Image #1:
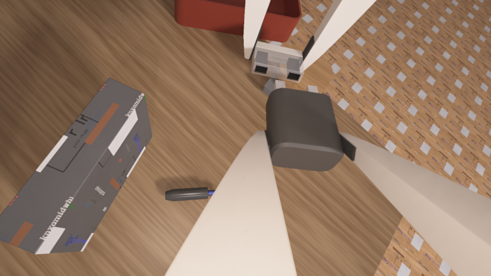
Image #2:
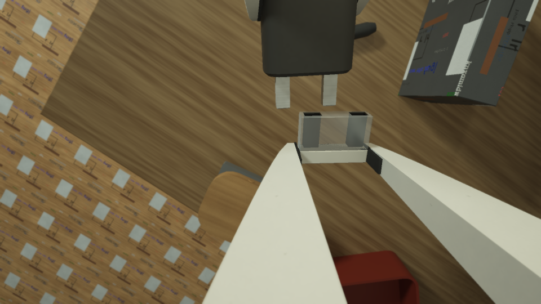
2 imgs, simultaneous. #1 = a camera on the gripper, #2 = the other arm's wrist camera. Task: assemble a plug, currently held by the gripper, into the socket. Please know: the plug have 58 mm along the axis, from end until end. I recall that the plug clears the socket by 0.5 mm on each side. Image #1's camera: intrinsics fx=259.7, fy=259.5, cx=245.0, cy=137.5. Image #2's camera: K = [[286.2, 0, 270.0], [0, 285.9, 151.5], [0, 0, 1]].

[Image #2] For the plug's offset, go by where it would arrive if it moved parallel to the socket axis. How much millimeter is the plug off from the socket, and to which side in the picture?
14 mm to the left
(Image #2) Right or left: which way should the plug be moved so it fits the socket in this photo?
right
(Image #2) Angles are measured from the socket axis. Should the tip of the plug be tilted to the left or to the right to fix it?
The tip should be tilted to the left.
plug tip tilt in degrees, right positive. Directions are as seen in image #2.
2
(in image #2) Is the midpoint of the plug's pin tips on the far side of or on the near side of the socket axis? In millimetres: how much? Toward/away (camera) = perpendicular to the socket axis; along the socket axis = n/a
Far side, 1 mm
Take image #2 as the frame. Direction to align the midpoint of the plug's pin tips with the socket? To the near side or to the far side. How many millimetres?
Near side, 1 mm
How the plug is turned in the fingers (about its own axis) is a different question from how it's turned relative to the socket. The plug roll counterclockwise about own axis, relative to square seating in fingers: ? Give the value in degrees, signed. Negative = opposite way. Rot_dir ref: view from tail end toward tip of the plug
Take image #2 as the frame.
-10
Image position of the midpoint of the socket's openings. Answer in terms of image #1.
(277, 73)
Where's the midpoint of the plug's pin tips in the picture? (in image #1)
(295, 84)
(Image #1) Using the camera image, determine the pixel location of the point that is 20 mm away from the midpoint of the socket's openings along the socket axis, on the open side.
(277, 94)
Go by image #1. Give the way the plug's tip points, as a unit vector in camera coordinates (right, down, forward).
[0.02, -0.80, 0.60]
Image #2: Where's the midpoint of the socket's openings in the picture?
(335, 113)
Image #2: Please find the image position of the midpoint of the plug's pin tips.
(305, 106)
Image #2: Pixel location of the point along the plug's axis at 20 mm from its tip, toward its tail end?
(306, 63)
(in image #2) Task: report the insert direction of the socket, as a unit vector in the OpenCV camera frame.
[-0.01, 0.91, 0.41]
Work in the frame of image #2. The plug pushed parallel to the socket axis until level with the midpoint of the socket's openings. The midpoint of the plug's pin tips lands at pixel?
(305, 111)
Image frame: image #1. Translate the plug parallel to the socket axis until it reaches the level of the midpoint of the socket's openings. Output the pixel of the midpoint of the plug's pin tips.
(295, 82)
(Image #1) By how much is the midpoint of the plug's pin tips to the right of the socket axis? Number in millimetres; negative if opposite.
11
